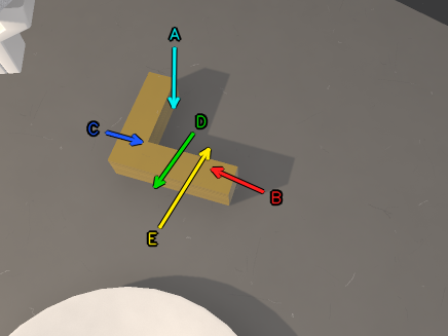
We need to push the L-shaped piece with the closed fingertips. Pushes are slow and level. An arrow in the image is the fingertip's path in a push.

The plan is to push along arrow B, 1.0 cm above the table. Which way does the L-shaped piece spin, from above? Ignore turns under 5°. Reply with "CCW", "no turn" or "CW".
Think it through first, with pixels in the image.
The push goes from [262, 191] to [213, 169].
In the image, it goes mostly left.
The center of mass is at [165, 147].
The push's line passes through the center of mass.
Pushing left, through the center of mass, slides it with almost no turn.
Answer: no turn
